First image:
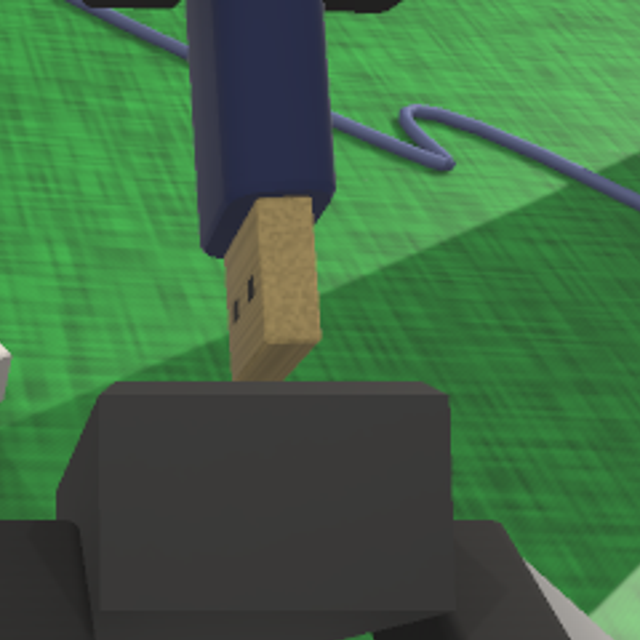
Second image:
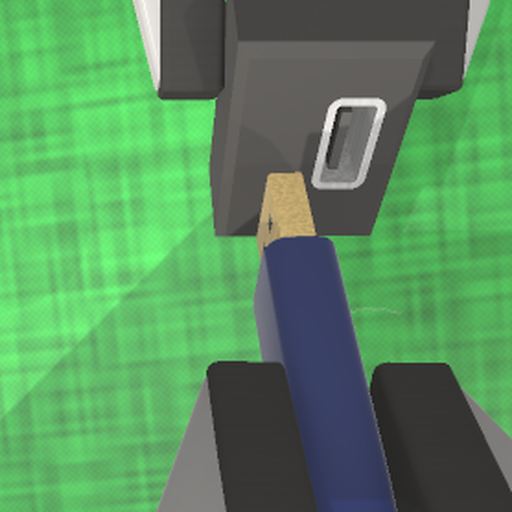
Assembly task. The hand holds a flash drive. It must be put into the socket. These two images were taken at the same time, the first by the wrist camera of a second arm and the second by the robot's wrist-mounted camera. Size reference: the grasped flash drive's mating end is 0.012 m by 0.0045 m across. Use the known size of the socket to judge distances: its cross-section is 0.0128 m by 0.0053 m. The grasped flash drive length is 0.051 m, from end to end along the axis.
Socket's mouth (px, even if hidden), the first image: (174,427)
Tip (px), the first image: (274,365)
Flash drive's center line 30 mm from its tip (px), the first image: (251,22)
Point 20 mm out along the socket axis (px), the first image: (171,184)
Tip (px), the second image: (278,206)
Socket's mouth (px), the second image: (347,145)
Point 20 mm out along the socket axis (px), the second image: (370,257)
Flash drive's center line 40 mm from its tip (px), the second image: (329,464)
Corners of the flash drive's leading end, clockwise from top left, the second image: (267,172), (302,170), (287,237), (255,238)
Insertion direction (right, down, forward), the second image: [-0.02, -0.86, 0.51]
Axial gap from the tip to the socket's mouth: 6.5 mm
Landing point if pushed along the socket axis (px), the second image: (273,172)
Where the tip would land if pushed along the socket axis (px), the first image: (275,441)

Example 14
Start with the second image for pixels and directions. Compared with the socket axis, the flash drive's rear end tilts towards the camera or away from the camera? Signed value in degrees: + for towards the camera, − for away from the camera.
-1

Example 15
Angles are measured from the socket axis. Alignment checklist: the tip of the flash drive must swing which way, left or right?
right

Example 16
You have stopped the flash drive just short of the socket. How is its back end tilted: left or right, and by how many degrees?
Right, 2°

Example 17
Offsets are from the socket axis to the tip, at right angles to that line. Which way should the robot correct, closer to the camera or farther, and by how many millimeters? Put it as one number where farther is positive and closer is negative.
-1.5 mm

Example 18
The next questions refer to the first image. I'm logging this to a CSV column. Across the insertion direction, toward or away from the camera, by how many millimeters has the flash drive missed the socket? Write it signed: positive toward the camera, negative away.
-6.5

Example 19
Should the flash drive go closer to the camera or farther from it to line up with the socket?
Closer
